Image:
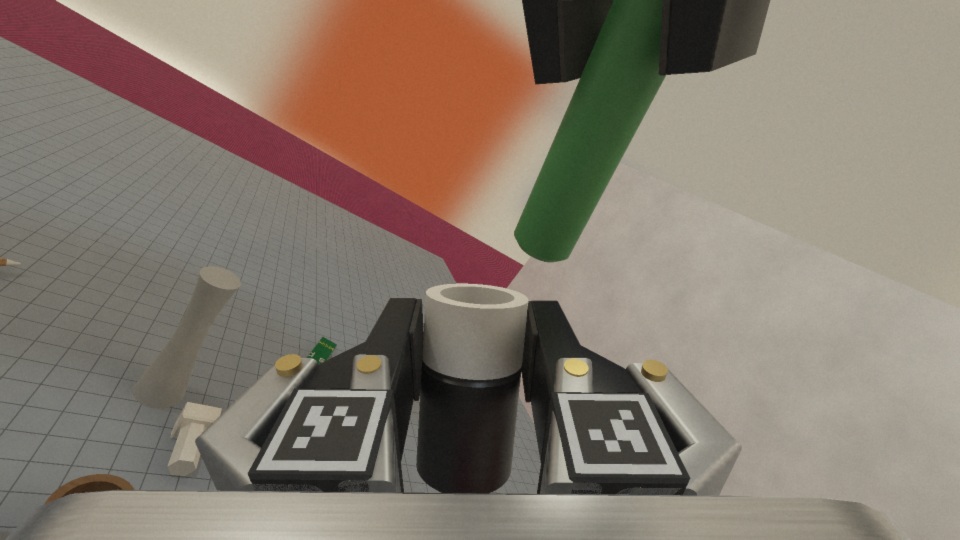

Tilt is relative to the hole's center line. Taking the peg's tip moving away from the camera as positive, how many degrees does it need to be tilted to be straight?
-21.9°

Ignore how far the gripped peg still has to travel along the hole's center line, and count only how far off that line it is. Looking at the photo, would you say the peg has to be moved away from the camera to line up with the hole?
No

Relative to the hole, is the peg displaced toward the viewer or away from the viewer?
Away from the viewer

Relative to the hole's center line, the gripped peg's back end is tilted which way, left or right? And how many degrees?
16.3 degrees right

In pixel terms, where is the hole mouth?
(477, 294)

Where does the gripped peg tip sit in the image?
(538, 249)

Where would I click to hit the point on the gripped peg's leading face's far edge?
(540, 240)

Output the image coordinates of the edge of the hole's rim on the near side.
(473, 303)

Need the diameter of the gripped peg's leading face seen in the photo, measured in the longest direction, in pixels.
44

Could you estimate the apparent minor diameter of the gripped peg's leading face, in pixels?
19

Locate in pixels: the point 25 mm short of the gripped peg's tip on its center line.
(582, 159)

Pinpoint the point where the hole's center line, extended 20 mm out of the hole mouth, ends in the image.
(483, 215)

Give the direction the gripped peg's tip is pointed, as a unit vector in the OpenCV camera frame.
[-0.32, 0.79, 0.52]

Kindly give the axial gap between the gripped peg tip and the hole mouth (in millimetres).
12.3

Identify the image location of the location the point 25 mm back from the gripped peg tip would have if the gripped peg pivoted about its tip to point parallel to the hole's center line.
(549, 150)

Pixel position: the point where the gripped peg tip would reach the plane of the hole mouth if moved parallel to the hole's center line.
(534, 295)

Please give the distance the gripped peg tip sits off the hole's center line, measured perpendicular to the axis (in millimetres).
15.6
